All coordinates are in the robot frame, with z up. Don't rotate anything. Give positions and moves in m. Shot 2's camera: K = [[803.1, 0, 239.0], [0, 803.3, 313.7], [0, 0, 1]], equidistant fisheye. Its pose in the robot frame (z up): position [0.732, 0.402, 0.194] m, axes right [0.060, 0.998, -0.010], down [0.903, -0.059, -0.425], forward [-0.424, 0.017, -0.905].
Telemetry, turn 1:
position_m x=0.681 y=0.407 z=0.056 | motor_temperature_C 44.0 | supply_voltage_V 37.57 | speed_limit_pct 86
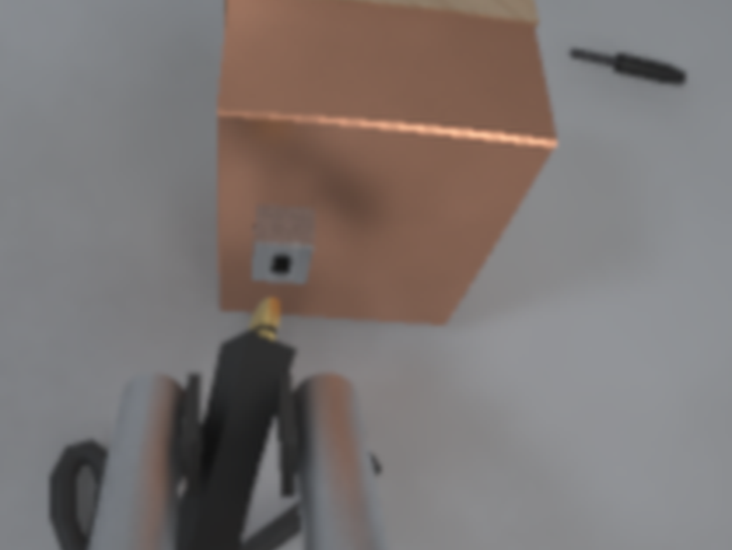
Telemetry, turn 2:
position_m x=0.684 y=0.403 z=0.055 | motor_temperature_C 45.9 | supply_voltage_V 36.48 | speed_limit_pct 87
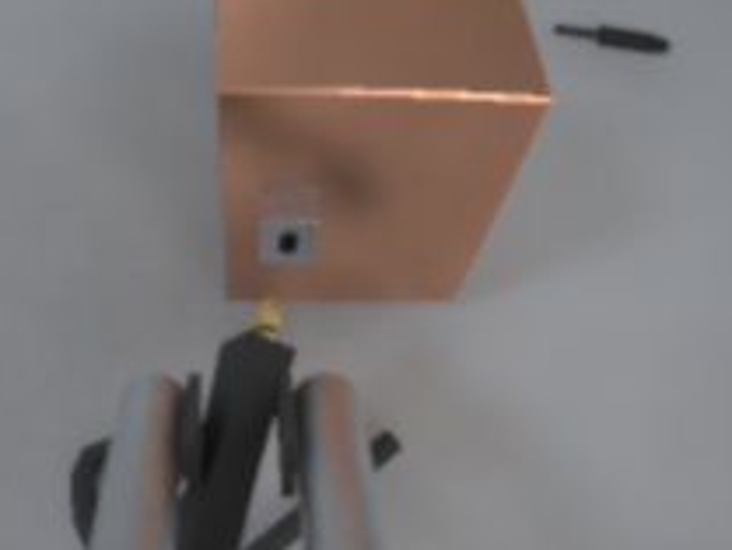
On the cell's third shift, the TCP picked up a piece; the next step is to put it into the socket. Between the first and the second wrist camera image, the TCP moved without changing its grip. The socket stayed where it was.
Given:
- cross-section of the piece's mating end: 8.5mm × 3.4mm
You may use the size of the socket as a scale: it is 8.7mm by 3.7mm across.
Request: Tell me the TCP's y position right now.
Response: 0.403 m
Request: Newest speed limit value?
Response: 87%
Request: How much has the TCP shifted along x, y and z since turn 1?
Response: x=0.003 y=-0.004 z=-0.001
